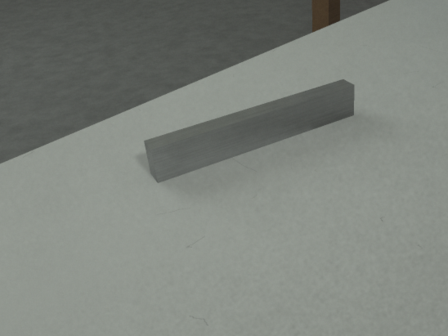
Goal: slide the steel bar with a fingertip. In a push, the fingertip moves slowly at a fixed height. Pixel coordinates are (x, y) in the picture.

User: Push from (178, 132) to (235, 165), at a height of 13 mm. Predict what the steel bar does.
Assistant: It slides, and turns counterclockwise by about 30° (seen from above).

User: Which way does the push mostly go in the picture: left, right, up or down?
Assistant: right
